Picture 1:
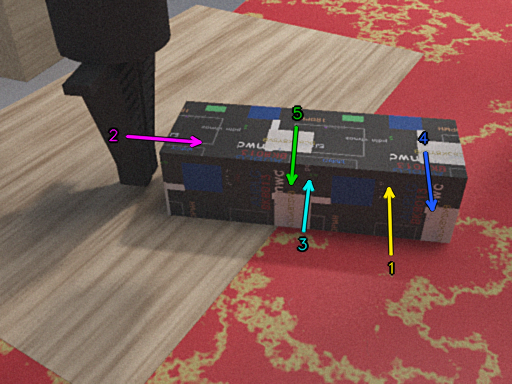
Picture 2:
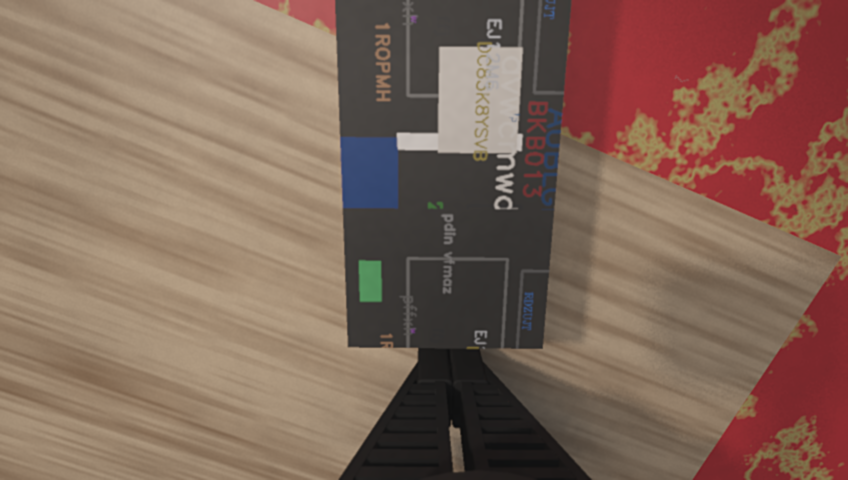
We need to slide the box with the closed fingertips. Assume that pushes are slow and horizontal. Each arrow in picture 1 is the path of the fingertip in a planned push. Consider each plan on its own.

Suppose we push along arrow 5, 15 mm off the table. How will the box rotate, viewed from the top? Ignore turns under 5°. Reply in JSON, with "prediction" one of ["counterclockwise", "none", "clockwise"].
{"prediction": "counterclockwise"}

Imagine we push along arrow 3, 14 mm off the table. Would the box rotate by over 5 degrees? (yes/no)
no

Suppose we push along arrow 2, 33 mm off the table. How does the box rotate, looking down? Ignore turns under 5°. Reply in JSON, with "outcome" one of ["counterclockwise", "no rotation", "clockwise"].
{"outcome": "no rotation"}
